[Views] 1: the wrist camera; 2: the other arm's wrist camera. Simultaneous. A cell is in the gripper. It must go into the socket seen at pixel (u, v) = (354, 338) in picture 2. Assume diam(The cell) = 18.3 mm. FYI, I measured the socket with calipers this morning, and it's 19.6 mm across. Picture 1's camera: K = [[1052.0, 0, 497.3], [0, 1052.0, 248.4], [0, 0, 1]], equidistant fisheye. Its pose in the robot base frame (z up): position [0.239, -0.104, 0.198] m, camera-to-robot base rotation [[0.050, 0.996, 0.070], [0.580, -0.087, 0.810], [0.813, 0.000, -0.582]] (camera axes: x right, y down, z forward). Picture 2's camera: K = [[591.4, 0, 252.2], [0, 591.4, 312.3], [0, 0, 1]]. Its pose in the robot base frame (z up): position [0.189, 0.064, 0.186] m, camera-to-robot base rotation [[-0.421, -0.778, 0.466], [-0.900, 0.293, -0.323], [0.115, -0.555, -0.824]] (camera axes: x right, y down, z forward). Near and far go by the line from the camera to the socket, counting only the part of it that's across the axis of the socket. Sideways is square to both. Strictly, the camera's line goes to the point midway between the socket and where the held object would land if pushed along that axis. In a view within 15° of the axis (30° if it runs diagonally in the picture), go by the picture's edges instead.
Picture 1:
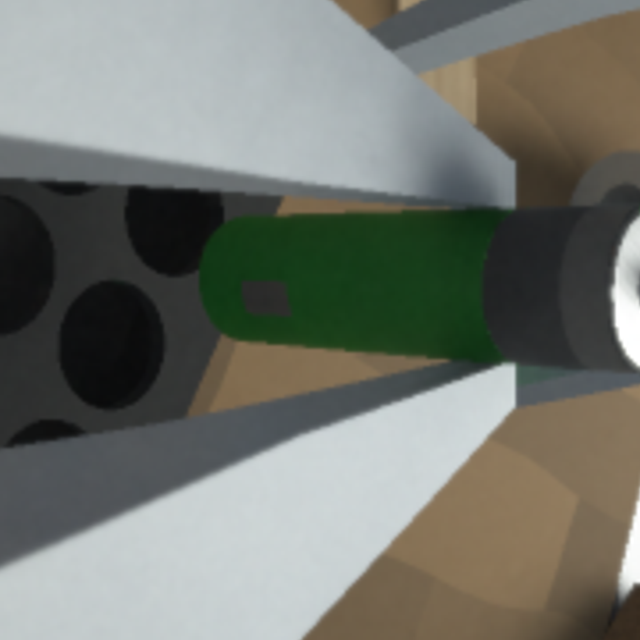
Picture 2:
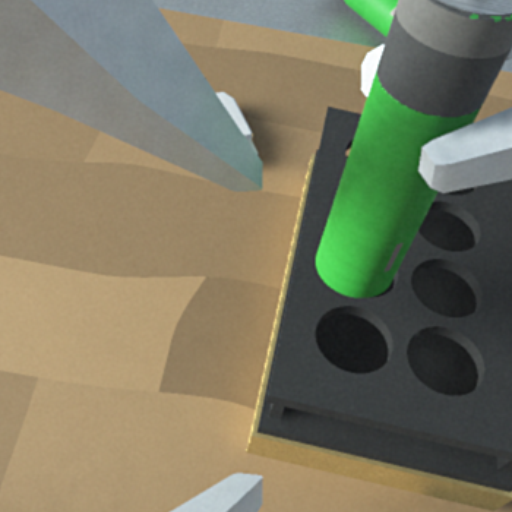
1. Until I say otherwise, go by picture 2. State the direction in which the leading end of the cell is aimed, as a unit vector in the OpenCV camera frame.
[-0.11, 0.56, 0.82]
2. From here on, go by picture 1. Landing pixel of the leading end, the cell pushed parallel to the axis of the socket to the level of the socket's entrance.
(176, 276)
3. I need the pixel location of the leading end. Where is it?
(246, 278)
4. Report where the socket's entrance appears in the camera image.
(175, 214)
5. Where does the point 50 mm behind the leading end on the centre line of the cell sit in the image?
(534, 286)
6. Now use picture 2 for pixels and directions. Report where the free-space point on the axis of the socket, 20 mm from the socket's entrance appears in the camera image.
(377, 291)
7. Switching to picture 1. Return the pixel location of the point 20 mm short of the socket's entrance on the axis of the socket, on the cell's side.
(259, 211)
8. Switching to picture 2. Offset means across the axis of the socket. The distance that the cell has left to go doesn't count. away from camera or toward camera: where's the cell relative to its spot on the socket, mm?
away from camera, 6.7 mm
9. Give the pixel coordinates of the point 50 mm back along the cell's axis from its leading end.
(433, 76)
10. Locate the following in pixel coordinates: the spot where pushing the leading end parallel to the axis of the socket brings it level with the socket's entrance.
(337, 307)
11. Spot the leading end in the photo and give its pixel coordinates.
(354, 266)
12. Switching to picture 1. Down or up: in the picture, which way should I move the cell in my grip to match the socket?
up
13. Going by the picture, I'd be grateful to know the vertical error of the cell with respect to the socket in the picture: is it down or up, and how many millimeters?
Down, 9.7 mm
